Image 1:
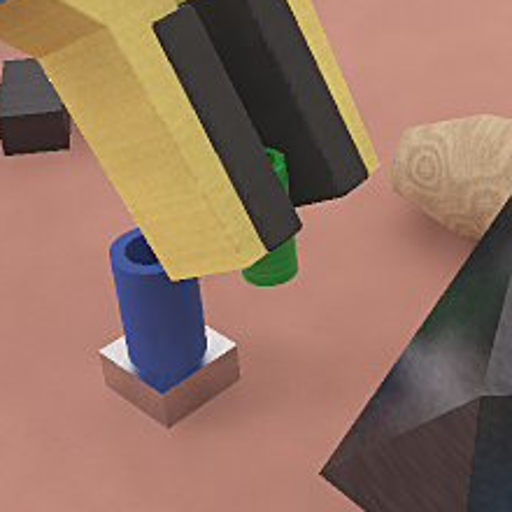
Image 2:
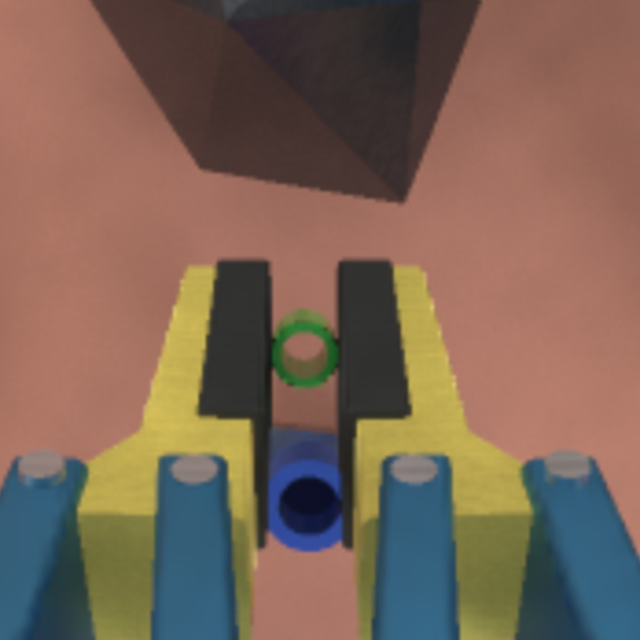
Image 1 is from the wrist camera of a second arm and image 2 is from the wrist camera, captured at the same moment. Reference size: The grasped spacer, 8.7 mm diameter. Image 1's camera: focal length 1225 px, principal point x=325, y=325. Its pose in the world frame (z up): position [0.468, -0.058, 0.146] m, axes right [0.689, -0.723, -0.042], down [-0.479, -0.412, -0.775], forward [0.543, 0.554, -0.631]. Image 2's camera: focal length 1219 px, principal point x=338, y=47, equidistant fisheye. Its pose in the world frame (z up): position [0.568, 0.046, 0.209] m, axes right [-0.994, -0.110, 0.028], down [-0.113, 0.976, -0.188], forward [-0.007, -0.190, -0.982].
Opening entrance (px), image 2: x=309, y=506
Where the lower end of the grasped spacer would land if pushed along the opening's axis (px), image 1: x=272, y=299
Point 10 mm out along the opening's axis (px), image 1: x=143, y=197
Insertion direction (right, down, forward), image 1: [0.04, 0.78, 0.63]
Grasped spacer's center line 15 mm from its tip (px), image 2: x=304, y=351
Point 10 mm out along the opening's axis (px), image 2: x=309, y=519
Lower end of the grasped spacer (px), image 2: x=304, y=339
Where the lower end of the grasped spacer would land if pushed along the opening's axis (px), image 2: x=304, y=337
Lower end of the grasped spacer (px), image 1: x=270, y=269
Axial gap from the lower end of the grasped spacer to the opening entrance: 5.7 mm
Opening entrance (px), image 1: x=151, y=248
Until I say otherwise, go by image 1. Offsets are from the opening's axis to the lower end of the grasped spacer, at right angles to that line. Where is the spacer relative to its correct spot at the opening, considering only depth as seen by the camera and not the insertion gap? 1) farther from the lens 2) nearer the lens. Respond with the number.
2
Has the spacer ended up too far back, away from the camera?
No
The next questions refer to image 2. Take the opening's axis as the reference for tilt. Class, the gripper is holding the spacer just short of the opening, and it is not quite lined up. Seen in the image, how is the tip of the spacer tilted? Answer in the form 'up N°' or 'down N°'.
up 3°
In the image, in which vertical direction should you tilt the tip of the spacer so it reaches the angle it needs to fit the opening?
Down
